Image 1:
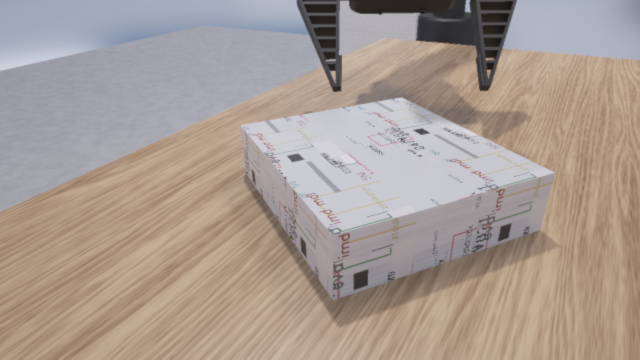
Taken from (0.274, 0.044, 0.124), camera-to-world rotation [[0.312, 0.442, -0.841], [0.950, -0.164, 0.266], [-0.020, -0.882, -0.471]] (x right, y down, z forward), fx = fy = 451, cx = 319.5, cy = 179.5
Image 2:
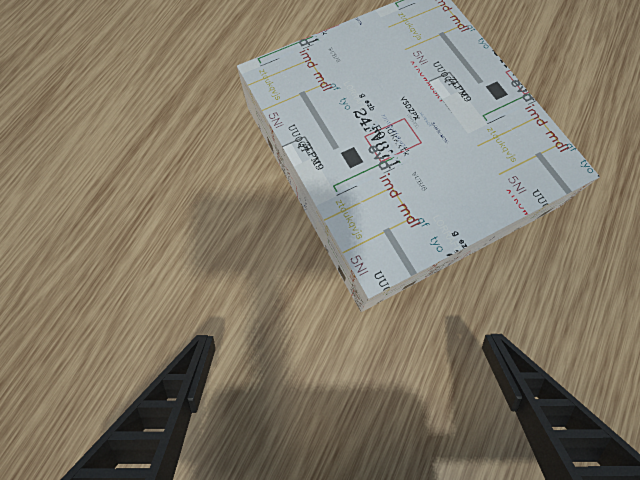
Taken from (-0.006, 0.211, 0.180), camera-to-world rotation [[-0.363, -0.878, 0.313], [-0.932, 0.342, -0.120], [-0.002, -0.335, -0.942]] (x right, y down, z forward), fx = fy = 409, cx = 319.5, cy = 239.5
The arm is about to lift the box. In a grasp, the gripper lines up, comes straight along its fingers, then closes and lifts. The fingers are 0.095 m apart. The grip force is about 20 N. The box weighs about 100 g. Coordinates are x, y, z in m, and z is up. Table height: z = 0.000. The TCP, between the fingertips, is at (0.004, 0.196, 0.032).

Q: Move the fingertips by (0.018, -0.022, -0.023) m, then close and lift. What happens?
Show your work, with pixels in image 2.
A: Open fingertips: (266, 288) and (489, 287)
Their height above the table: 0.009 m
Way in: clear.
The fingers overlap it by 0.013 m from their tips.
They meet a corner or a slope.
That's too steep for friction to hold.
Answer: It slips out as the fingers close.
